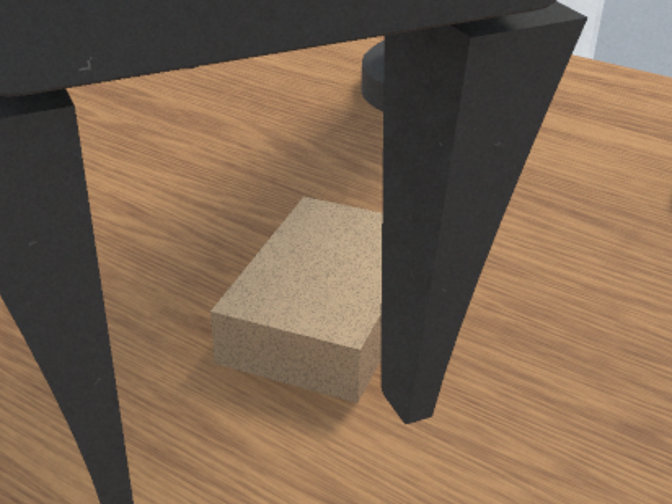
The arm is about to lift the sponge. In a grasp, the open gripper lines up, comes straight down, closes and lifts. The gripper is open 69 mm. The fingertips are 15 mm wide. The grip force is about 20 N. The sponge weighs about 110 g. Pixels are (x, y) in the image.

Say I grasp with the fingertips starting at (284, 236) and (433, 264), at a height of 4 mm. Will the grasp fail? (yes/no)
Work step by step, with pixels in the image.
Way in: clear.
The fingers overlap it by 21 mm from their tips.
Width at the pads: 58 mm
Once gripped, the pads press on it head-on.
Weight: about 110 g
Center of mass: (328, 290), 43 mm horizontally from the middle of where it's gripped
The pads can hold that.
Answer: no
